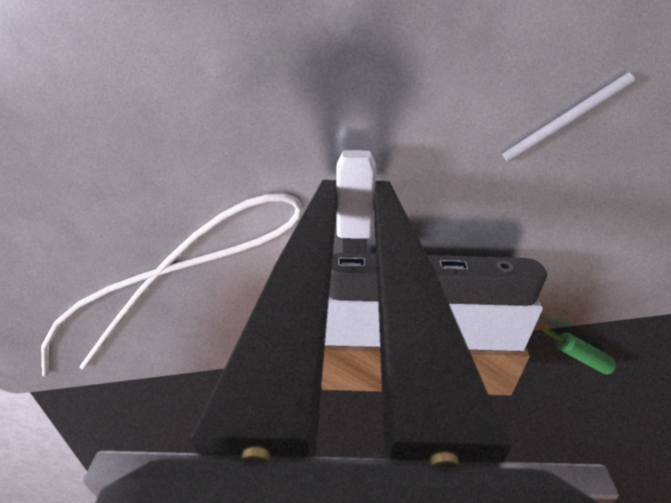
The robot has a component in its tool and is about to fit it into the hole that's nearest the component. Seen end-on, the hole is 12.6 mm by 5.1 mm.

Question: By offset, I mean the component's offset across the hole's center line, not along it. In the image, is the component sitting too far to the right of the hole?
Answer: Yes
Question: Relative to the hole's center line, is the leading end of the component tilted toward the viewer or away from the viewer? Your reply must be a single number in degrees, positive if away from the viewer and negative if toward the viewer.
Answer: -1
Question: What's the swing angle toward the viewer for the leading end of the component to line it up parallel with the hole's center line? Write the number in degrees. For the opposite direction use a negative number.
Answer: -1
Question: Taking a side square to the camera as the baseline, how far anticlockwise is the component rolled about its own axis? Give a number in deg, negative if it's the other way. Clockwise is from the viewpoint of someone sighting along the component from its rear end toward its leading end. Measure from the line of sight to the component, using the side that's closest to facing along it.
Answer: 0
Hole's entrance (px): (351, 261)
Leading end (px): (354, 251)
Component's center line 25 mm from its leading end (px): (355, 210)
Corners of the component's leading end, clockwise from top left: (342, 247), (366, 248), (366, 254), (342, 253)
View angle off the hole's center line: 47°
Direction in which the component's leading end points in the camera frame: [-0.01, 0.83, 0.56]
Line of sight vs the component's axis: 49°
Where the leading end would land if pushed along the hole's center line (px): (354, 260)
